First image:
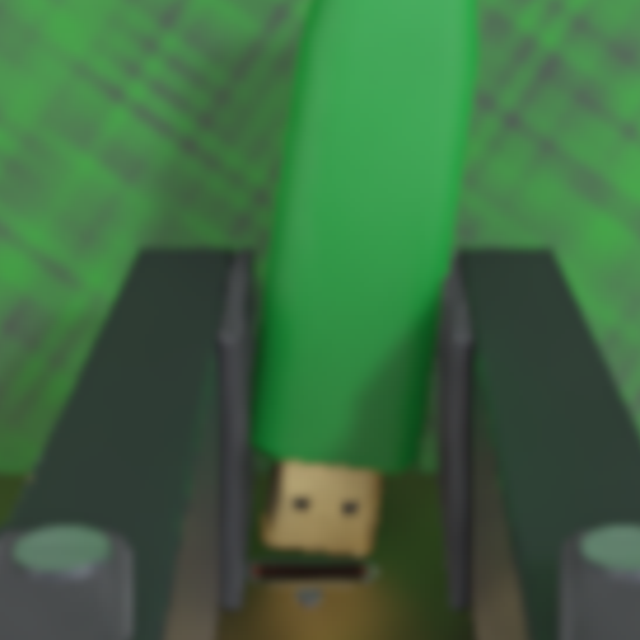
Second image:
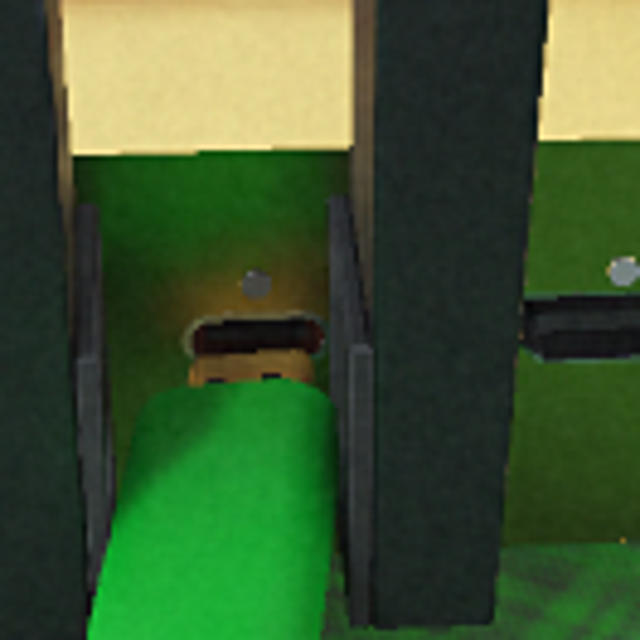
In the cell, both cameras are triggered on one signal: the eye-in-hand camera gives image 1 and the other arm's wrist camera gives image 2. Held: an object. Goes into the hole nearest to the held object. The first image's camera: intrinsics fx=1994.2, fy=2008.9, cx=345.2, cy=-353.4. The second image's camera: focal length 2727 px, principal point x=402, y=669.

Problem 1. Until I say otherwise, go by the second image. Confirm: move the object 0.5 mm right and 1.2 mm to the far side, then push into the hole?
Not yet. That move goes the wrong way. Swing the object's back end 8.6 deg right and 2.4 deg to the near side, pivoting on its tip. Twist it 8.4 deg clockwise, as seen from its back end. Move the object 0.5 mm right and 1.2 mm to the near side. Then slide it straight in.

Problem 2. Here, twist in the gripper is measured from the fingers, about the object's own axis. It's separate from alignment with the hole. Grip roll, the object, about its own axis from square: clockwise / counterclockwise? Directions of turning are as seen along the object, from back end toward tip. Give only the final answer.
Counterclockwise

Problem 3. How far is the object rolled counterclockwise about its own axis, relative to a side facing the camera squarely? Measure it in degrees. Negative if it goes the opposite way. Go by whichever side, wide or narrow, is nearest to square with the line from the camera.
18.0
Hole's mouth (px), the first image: x=310, y=571
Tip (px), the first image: x=316, y=545
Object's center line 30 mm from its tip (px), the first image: x=375, y=138
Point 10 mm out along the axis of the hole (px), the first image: x=310, y=434
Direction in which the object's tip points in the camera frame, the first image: [-0.15, 0.99, -0.06]
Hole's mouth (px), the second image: x=257, y=339
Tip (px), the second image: x=252, y=366
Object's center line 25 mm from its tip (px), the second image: x=208, y=611
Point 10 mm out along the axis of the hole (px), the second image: x=264, y=423
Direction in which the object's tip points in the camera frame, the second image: [0.06, -0.66, 0.74]
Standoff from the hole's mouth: 1.4 mm
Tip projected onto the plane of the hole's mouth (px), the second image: x=251, y=355
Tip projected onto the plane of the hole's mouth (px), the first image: x=316, y=564

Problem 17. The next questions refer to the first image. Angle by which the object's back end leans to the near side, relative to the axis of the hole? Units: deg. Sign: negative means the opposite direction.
-2.7

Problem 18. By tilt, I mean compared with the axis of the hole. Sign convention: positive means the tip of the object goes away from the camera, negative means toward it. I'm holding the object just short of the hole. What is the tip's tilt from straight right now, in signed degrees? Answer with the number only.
-2.7
